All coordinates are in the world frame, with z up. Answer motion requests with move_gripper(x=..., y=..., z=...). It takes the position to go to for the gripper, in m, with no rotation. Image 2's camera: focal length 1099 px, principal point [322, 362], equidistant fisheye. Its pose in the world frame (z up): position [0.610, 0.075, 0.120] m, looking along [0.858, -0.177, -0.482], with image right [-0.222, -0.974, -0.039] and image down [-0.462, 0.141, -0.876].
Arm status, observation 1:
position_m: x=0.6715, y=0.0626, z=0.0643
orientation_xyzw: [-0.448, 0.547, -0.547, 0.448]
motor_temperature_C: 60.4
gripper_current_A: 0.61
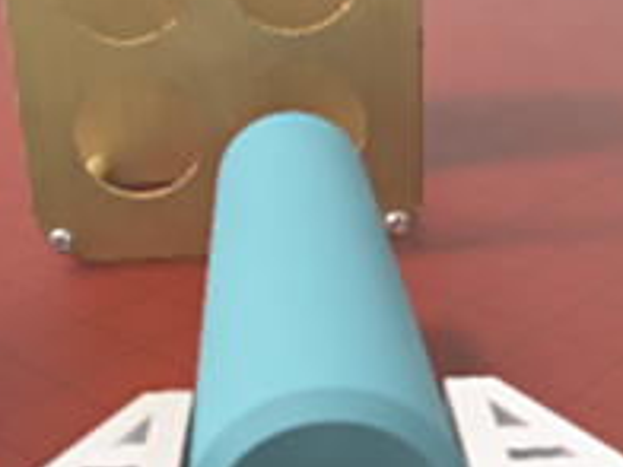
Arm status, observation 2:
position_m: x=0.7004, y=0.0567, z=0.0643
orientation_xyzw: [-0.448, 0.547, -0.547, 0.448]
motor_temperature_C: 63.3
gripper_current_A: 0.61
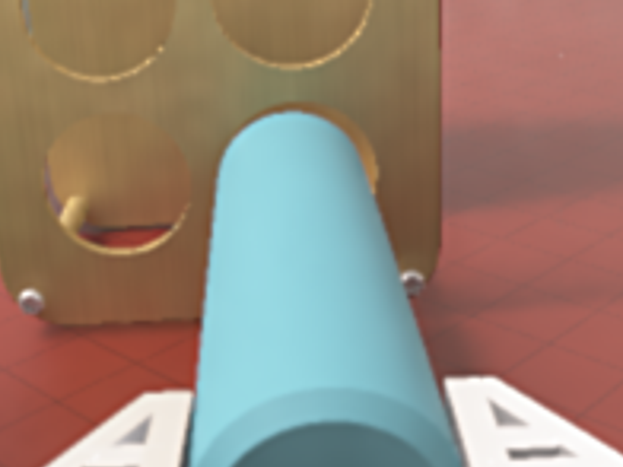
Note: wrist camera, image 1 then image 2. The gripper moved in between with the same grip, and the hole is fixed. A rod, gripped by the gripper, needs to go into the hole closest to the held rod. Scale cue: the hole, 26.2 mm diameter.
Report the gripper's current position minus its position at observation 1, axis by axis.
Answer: x=0.0289, y=-0.0059, z=0.0000
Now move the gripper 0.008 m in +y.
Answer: move_gripper(x=0.7004, y=0.0647, z=0.0643)
